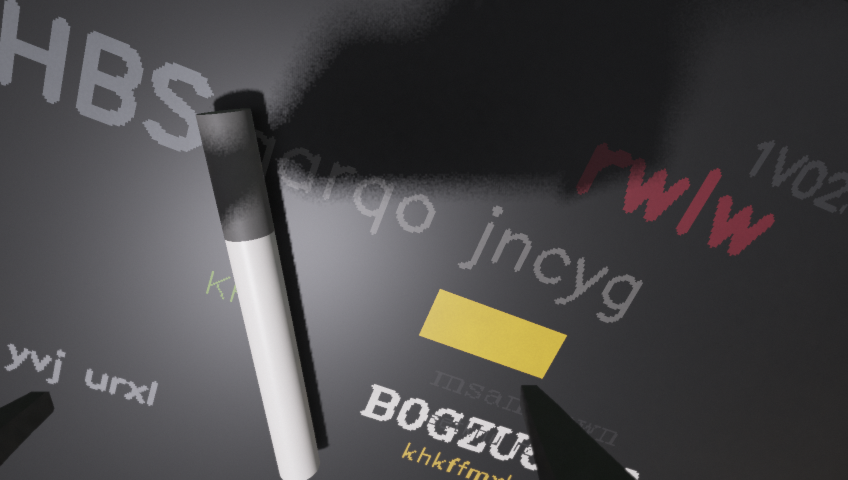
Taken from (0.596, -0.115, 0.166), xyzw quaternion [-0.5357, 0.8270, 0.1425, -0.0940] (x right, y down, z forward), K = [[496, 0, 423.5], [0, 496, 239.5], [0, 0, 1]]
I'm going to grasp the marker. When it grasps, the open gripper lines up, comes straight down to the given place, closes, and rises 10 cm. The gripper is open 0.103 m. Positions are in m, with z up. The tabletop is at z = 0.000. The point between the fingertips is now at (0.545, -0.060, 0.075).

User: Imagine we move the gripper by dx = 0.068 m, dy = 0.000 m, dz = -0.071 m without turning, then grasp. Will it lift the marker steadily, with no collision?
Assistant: No

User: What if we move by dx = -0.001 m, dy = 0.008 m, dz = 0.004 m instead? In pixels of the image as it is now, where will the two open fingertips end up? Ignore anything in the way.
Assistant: (9, 427) and (488, 421)
